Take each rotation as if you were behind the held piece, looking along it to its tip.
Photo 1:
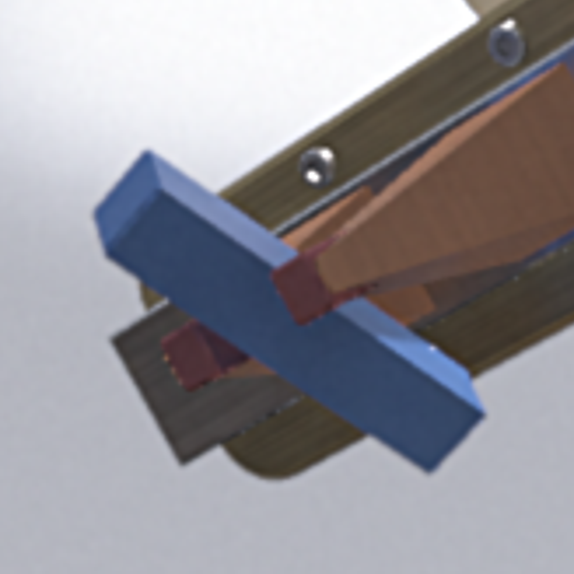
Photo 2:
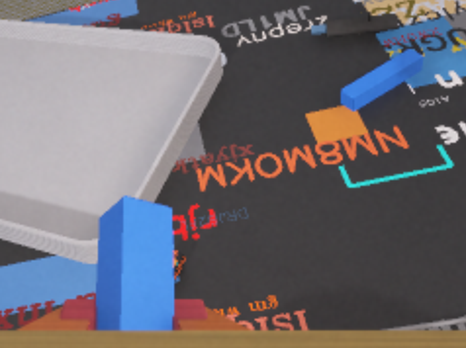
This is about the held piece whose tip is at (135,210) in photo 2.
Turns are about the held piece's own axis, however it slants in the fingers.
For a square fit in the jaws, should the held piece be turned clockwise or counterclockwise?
Counterclockwise

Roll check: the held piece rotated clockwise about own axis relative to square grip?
Yes
